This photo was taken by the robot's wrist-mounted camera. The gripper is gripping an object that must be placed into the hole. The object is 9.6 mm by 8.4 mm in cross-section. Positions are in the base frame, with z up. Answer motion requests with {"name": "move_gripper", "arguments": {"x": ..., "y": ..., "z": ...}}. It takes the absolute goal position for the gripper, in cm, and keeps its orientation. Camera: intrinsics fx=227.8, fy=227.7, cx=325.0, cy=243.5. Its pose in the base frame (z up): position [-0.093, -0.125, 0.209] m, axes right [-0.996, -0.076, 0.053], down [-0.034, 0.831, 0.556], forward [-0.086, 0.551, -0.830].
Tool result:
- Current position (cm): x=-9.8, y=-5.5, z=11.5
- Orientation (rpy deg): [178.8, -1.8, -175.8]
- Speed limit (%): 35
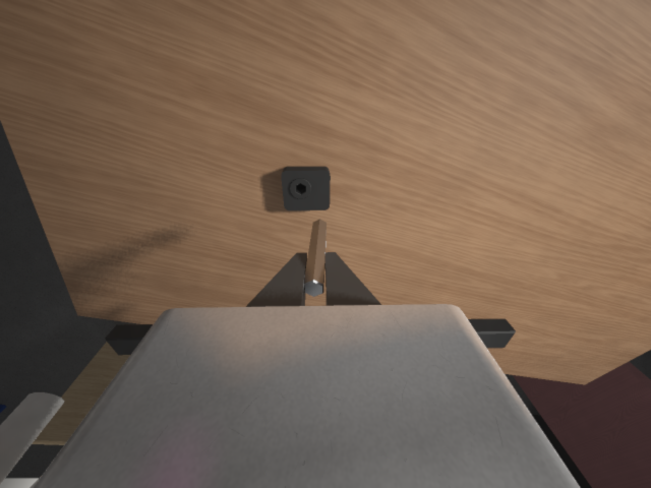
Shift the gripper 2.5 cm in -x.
{"name": "move_gripper", "arguments": {"x": -12.3, "y": -5.5, "z": 11.5}}
